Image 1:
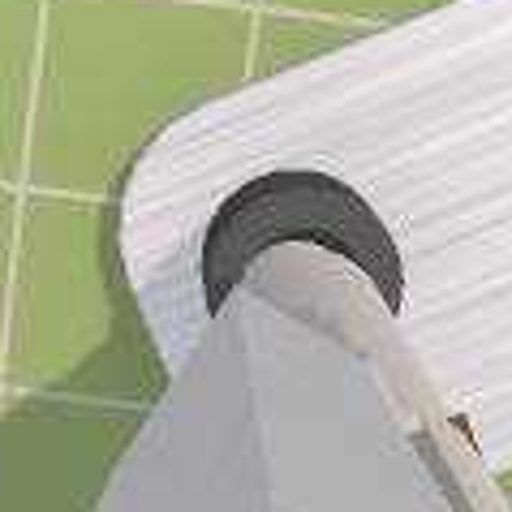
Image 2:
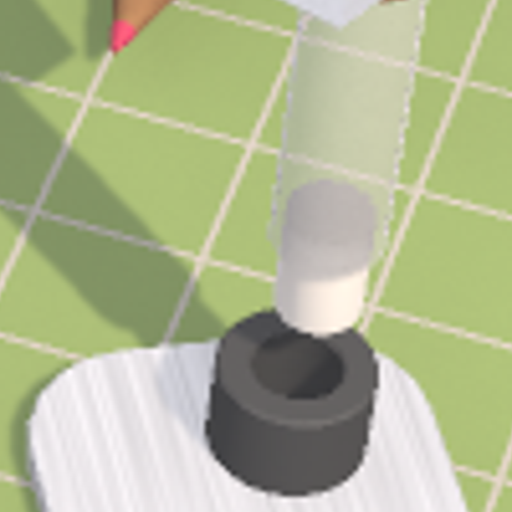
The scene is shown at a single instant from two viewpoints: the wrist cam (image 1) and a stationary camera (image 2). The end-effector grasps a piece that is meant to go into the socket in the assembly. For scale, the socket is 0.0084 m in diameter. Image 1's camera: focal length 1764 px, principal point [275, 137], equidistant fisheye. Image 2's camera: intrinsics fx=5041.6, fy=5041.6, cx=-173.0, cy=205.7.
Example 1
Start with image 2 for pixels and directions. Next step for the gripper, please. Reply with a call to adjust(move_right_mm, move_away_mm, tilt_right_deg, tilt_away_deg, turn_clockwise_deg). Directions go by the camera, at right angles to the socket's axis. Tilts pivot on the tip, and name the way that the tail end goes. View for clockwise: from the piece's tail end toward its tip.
adjust(-0.9, -1.3, 1, 1, 0)
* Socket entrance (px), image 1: [305, 287]
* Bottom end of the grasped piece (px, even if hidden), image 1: [294, 296]
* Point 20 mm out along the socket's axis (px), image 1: [332, 353]
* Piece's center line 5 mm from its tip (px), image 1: [301, 312]
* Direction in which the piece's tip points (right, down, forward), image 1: [-0.08, -0.14, 0.99]
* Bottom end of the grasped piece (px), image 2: [317, 303]
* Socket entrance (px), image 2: [297, 363]
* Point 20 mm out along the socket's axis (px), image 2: [322, 209]
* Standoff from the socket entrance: 6.8 mm
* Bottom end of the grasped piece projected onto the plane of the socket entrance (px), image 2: [309, 354]
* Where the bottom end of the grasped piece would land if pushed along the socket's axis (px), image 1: [287, 276]
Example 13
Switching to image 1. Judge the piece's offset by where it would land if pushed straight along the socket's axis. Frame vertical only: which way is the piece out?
Toward the top
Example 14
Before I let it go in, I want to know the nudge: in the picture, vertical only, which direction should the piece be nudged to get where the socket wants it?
Down
